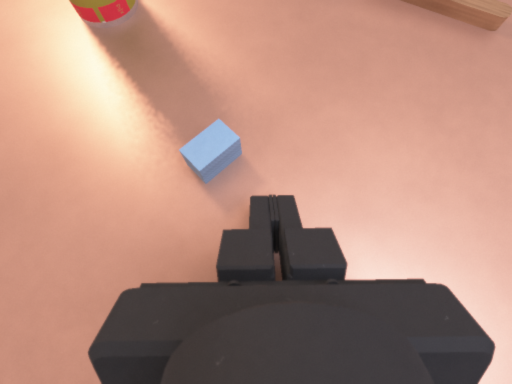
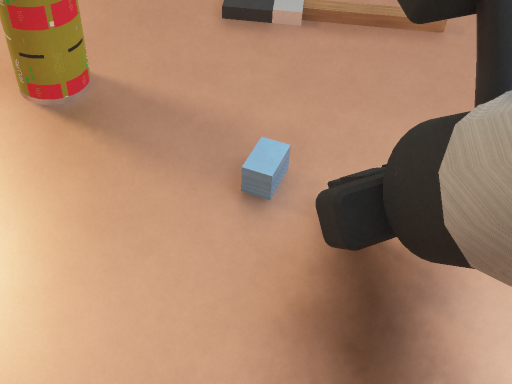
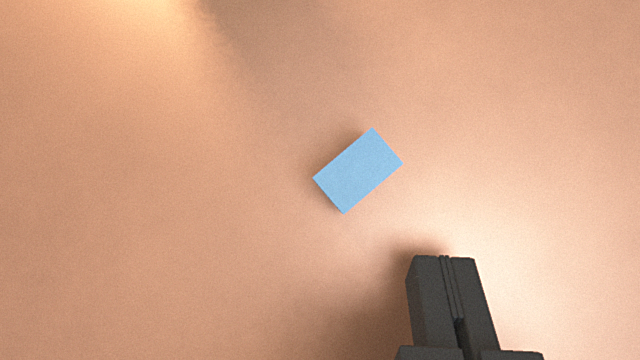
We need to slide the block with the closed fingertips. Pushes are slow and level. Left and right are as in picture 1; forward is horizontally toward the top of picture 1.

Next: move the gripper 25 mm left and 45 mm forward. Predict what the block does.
It slides, and turns counterclockwise by about 45° (seen from above).
